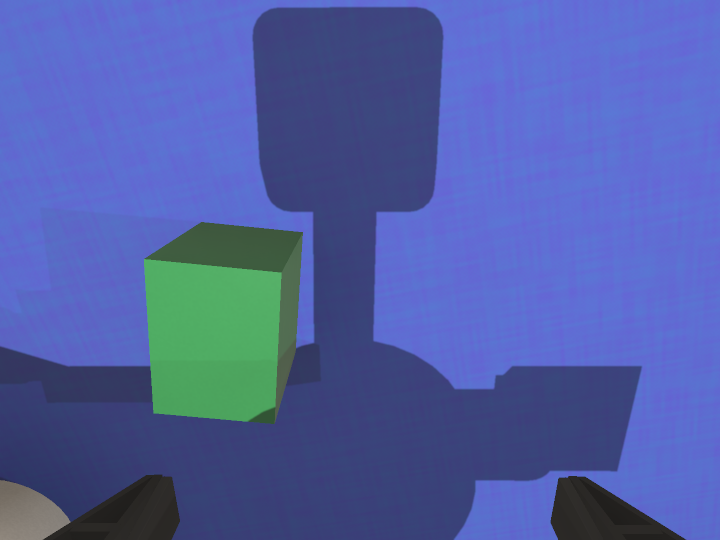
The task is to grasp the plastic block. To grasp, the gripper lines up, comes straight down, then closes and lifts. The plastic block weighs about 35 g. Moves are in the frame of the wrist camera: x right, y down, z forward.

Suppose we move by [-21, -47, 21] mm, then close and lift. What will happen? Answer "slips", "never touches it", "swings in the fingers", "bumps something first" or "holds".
holds

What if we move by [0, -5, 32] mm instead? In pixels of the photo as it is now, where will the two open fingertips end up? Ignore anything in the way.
[223, 423] and [503, 423]

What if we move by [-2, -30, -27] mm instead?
[92, 396] and [617, 397]

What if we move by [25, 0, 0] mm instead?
[294, 497] and [671, 499]

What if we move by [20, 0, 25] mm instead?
[287, 449] and [584, 450]

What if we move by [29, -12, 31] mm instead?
[324, 399] and [607, 399]
